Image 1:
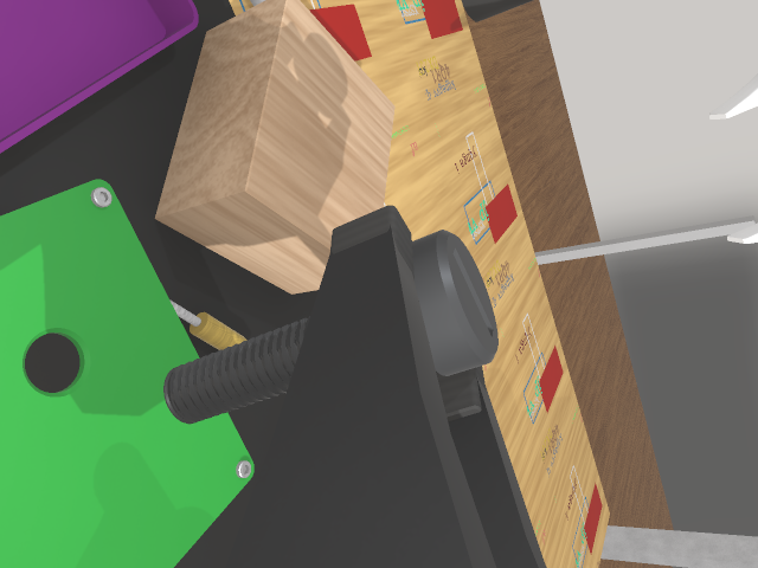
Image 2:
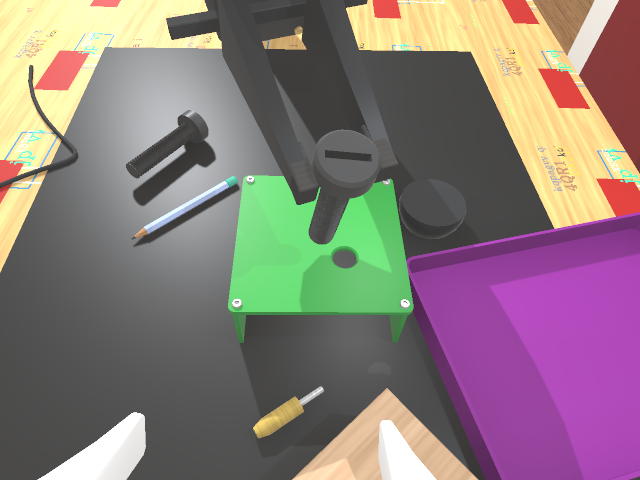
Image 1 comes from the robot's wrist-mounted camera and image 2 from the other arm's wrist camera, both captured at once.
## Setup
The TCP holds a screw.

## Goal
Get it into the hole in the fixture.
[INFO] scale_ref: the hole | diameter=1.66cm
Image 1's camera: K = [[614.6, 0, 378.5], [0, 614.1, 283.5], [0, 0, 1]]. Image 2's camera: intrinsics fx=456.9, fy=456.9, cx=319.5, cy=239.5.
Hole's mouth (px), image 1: (58, 362)
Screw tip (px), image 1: (184, 395)
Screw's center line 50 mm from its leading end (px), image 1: (347, 337)
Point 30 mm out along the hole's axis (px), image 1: (124, 354)
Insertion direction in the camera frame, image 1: [-0.83, 0.14, 0.54]
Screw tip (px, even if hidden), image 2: (321, 233)
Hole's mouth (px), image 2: (344, 257)
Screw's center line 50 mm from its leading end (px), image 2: (335, 191)
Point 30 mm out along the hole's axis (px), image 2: (348, 228)
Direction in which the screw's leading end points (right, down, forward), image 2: [-0.14, 0.40, 0.90]
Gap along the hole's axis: 34 mm
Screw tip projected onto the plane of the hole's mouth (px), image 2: (319, 265)
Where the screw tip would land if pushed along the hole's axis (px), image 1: (108, 399)
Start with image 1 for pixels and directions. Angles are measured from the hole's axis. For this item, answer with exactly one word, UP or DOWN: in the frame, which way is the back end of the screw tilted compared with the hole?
UP
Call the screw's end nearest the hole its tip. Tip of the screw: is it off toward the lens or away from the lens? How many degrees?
Toward the lens, 10°
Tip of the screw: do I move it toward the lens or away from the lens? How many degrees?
Away from the lens, 10°
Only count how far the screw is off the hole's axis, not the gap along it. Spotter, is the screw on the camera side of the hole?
No
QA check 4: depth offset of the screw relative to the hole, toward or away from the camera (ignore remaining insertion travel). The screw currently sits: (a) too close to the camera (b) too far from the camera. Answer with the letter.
b
